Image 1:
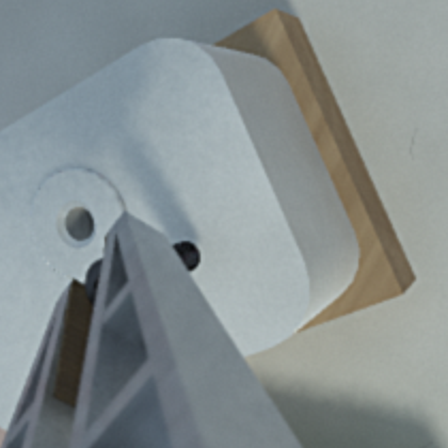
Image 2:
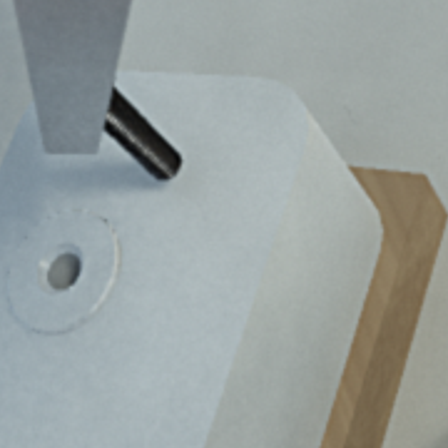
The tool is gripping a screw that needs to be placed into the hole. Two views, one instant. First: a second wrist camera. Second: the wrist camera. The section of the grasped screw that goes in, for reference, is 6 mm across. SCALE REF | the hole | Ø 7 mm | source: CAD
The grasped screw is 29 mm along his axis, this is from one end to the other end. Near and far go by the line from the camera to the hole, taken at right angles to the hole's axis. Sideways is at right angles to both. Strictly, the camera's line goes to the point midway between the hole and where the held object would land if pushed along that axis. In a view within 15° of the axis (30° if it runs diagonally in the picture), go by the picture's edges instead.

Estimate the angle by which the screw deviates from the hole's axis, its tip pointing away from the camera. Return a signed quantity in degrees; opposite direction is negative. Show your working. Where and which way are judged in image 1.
If it were straight, the screw would be seen about 26° from end-on
It's seen about 26° from end-on
Its back end leans 26 - 26 = 0°
So: 0
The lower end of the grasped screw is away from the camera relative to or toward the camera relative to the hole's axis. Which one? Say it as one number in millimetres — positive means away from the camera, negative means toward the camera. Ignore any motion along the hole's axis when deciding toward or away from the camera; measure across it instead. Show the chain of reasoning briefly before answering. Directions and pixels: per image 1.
Image 1: tip at [186, 256], hole at [76, 224]
Image 2: tip at [167, 165], hole at [59, 268]
Let g be the gap along the axis, d the offset away from image 1's camera, and s the offset downward in image 1
s ≈ 11.6 mm
In image 1 it looks -18.7 mm out along the axis: 0.55 g + 0.84 d - 0.06 s = -18.7
In image 2 it looks -5.3 mm out along the axis: 0.67 g - 0.1 d - 0.74 s = -5.3
Solving: g = 1.6 mm, d = -22.4 mm
So: -22.4
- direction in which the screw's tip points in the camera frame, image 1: [0.45, -0.14, 0.88]
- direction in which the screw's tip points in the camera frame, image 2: [0.51, 0.40, 0.76]
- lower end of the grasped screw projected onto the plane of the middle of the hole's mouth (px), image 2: [171, 169]
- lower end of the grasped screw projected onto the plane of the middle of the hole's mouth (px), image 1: [190, 254]
